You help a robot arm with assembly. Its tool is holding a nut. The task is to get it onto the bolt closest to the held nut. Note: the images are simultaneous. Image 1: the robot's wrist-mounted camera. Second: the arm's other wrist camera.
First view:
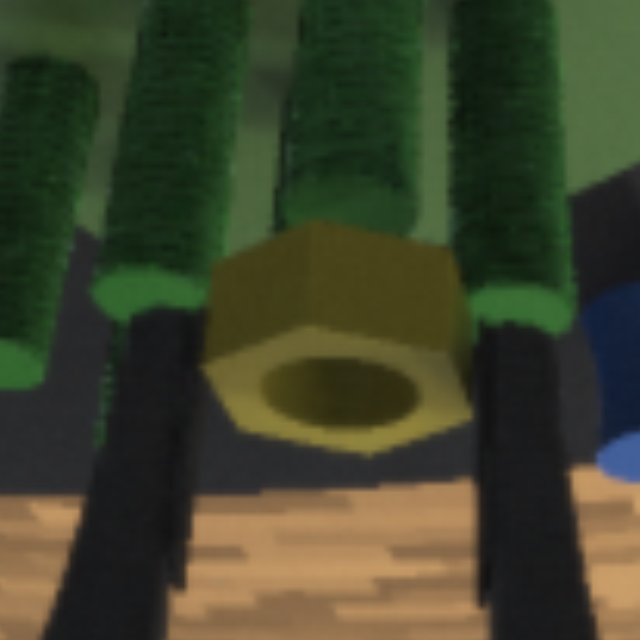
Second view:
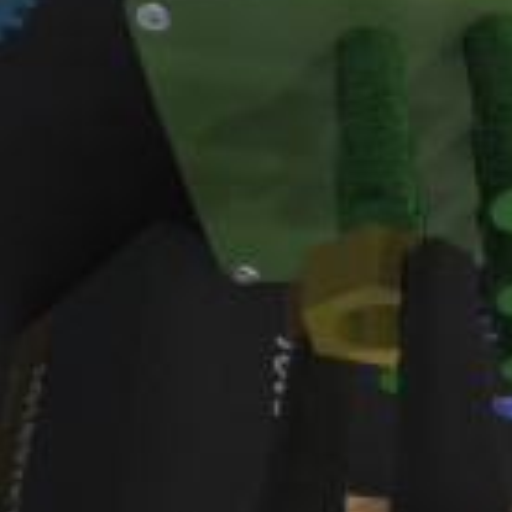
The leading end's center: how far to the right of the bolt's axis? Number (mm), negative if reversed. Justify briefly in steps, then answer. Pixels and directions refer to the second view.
Leading end at (378, 267), bolt at (376, 227)
Gap along the axis ≈ 7.3 mm
Pushed straight on, it lands at (376, 227)
Its miss has a component of 0.0 px to the left
Scale that way ≈ 7.06 px/mm
Offset = 0.0 / 7.06 = 0.0 mm
=> 0.0
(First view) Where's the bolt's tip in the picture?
(349, 219)
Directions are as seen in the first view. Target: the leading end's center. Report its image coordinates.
(345, 289)
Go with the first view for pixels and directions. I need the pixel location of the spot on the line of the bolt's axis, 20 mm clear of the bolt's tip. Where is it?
(337, 422)
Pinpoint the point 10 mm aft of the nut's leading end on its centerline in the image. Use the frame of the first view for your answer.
(339, 392)
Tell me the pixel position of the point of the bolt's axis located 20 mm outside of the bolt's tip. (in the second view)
(383, 344)
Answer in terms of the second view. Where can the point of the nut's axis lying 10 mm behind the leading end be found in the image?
(382, 327)
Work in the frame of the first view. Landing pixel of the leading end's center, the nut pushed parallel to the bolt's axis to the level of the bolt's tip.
(349, 218)
